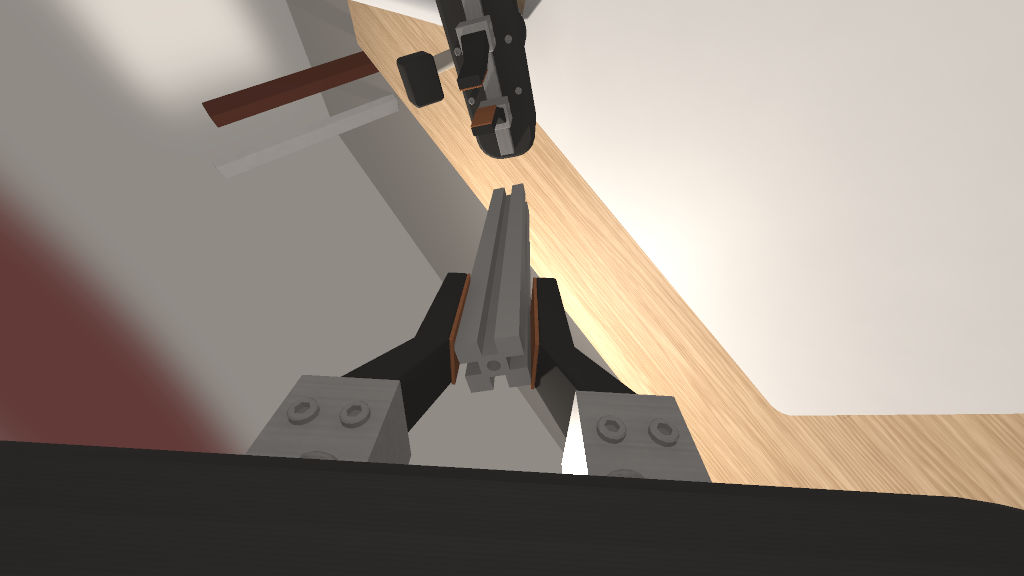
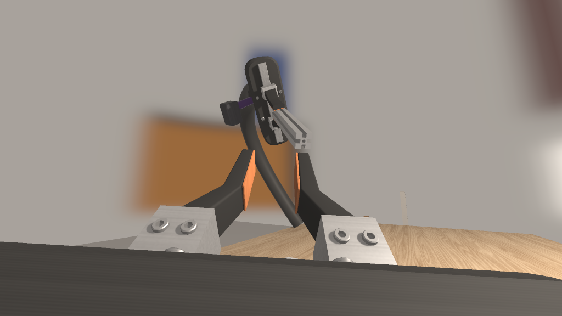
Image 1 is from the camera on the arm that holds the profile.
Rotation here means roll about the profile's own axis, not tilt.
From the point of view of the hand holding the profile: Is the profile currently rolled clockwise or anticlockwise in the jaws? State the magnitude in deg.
Anticlockwise, 15°

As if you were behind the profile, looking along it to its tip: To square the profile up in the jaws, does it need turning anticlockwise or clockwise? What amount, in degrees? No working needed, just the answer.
Clockwise, 15°

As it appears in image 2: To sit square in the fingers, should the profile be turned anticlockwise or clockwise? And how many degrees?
Anticlockwise, 15°

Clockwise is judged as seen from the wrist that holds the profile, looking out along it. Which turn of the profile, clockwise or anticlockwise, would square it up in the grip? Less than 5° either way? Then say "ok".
Clockwise
